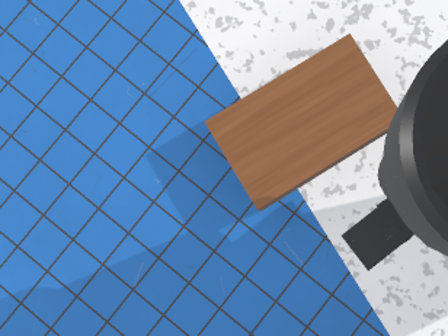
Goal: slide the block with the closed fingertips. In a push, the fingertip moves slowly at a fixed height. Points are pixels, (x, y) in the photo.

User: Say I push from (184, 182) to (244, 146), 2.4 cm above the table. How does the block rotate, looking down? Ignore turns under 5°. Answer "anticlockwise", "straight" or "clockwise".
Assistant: straight
